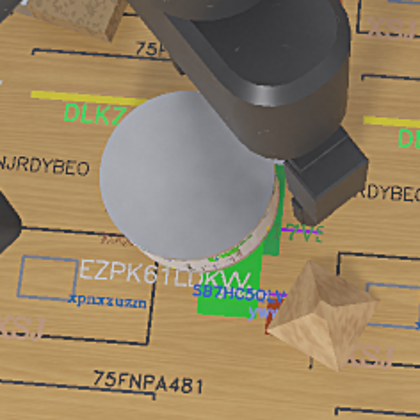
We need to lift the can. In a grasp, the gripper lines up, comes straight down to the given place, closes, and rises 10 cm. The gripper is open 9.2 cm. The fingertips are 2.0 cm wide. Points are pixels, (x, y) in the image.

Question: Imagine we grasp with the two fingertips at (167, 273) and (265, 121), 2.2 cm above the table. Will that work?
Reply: Yes
